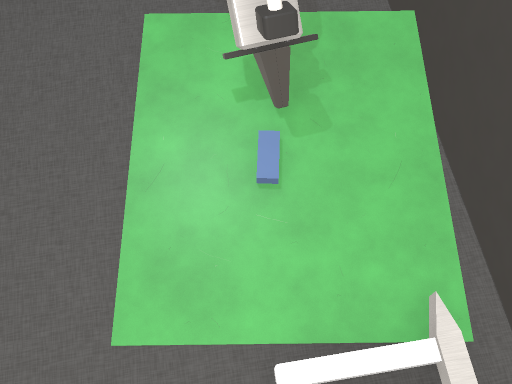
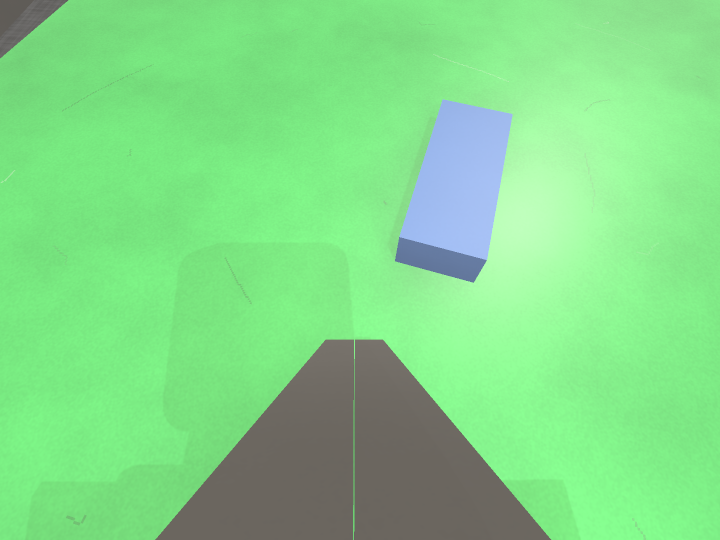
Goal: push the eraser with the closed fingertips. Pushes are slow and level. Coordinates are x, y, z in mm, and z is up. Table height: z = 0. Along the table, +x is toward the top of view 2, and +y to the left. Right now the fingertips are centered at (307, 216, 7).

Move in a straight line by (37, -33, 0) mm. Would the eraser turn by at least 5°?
Yes

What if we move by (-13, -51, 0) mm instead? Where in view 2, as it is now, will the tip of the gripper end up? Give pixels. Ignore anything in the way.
(587, 427)

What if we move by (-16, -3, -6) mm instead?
(369, 445)
